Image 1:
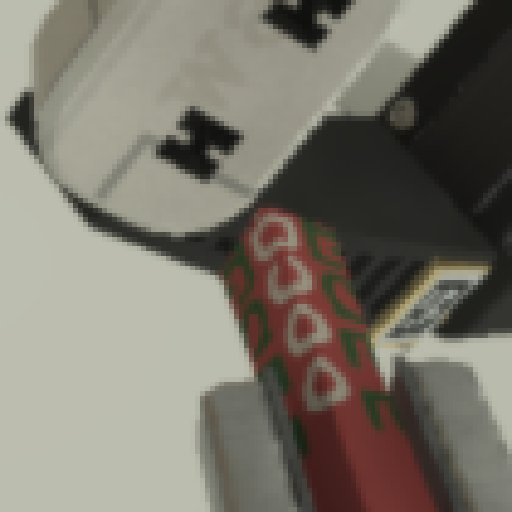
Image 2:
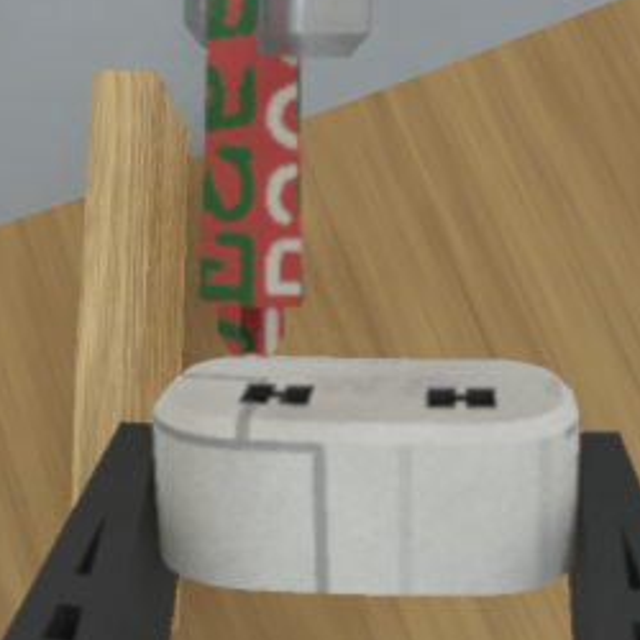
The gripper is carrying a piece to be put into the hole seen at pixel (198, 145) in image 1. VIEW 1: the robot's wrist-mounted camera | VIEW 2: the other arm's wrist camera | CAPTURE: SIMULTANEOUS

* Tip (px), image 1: (266,224)
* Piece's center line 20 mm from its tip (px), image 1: (313,363)
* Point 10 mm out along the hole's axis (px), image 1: (214,205)
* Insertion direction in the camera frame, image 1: [-0.01, -0.59, 0.81]
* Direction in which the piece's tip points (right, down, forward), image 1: [-0.02, -0.58, 0.81]
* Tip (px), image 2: (251,352)
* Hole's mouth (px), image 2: (277,394)
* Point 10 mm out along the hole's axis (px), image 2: (275,289)
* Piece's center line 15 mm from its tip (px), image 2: (252,180)
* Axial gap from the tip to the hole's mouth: 6 mm
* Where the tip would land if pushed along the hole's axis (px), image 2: (253,419)
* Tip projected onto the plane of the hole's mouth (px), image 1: (255,187)
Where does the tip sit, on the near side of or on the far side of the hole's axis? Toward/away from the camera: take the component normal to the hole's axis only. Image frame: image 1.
Far side
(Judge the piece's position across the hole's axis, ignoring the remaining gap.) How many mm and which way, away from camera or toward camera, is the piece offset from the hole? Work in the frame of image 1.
6 mm away from the camera.
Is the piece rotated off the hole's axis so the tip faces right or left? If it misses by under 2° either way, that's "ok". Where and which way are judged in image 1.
ok
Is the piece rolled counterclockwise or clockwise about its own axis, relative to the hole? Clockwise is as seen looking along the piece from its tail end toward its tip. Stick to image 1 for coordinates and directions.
Counterclockwise
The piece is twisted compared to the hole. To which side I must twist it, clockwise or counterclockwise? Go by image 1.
Clockwise
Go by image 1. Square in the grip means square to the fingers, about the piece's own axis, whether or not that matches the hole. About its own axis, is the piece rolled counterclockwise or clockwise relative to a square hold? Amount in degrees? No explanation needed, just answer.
29° clockwise
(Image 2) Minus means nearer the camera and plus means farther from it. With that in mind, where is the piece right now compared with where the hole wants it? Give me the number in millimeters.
-7 mm
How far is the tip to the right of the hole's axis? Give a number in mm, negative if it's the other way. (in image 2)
-2
